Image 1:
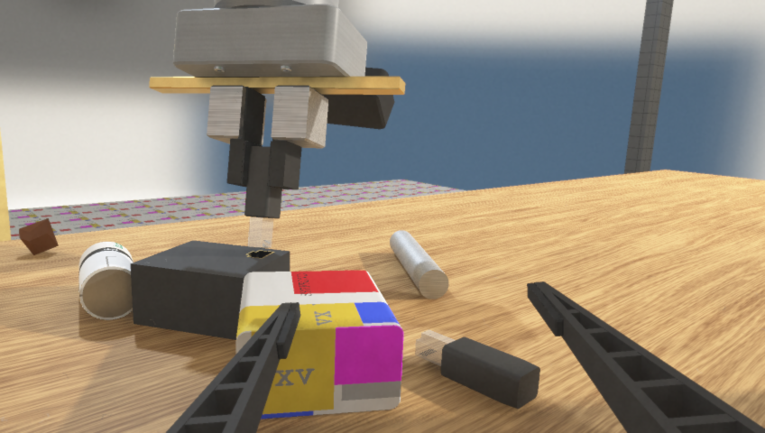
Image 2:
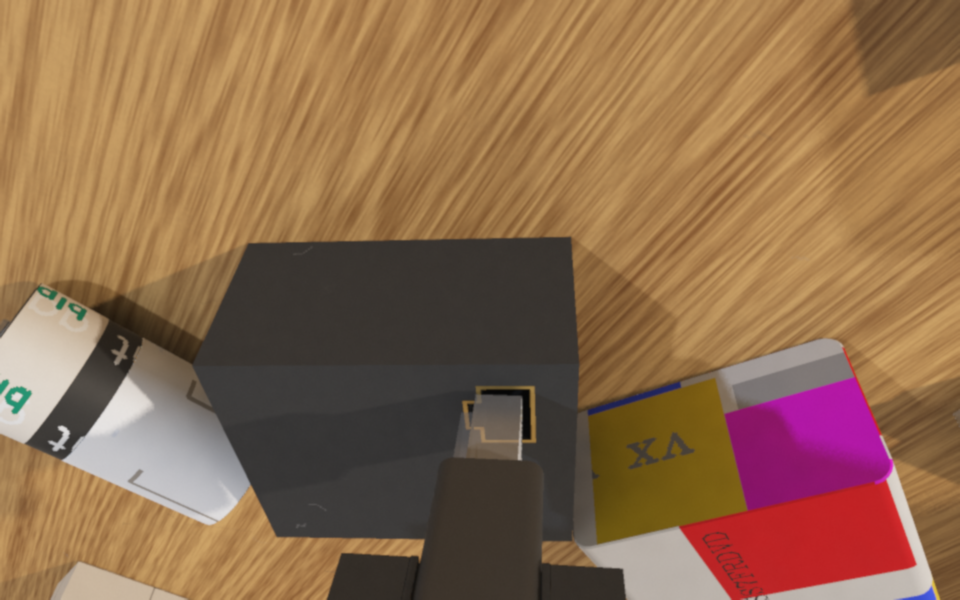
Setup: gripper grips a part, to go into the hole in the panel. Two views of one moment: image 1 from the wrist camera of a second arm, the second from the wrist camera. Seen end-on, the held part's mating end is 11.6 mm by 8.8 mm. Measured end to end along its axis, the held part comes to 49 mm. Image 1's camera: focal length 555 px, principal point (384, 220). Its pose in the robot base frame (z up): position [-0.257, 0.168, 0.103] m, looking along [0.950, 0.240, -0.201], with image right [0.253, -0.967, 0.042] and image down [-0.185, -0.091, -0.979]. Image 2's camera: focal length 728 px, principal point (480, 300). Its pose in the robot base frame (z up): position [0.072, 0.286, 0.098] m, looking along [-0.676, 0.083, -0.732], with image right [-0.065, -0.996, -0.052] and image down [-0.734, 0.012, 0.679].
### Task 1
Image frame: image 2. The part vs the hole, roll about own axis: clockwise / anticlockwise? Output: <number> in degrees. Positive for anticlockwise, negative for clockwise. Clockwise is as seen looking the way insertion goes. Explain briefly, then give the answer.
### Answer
Across its leading end, its midline runs from (469, 424) to (529, 427)
Matched to the hole, that would run from (469, 425) to (529, 426)
So it's rolled about 2° clockwise
So: -2
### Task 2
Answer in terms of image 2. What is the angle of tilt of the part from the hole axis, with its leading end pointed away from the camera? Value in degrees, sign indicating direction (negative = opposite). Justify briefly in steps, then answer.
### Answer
If it were straight, the part would be seen about 53° from end-on
It's seen about 40° from end-on
Its rear end leans 53 - 40 = 13° nearer to the camera, so its leading end points further from the camera
So: 13
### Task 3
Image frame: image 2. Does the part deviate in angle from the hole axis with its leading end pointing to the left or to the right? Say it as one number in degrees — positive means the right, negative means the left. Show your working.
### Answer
Leading end at (499, 426)
20 mm back along its center line: (488, 531)
If it were straight, that would be at (494, 553)
The difference has a component of 6.0 px to the left
At about 8.0 px/mm, that's 6.0 / 8.0 = 0.8 mm
Its rear end leans asin(0.8 / 20) = 2° that way, so its leading end points to the right
So: 2
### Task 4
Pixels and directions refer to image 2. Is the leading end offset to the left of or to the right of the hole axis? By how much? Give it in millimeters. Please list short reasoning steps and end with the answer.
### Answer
Leading end at (499, 426), hole at (506, 415)
Gap along the axis ≈ 3.0 mm
Pushed straight in, it lands at (499, 410)
Its miss has a component of 7.2 px to the left
Scale that way ≈ 6.65 px/mm
Offset = 7.2 / 6.65 = 1.1 mm
So: 1.1 mm left
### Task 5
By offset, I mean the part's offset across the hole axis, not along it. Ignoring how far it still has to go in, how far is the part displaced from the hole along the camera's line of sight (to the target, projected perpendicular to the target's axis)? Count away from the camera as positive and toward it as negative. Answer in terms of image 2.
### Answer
-1.2 mm
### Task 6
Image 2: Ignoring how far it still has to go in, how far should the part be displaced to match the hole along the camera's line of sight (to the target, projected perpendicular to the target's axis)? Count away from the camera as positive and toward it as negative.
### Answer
+1.2 mm
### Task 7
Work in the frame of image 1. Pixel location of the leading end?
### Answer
(260, 247)
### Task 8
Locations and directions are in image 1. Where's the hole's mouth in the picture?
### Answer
(260, 254)
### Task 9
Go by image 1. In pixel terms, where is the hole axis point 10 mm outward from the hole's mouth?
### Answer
(260, 234)
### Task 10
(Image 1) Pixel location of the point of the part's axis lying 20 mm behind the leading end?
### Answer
(263, 207)
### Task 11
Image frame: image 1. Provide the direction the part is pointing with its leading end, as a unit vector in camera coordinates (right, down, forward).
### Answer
[-0.07, 1.00, -0.02]
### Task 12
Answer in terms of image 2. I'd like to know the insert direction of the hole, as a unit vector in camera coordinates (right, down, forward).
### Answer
[0.05, -0.68, 0.73]
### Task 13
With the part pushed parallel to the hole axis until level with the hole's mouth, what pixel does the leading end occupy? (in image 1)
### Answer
(260, 253)
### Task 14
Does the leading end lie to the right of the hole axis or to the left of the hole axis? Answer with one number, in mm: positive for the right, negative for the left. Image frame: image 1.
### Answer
-0.3
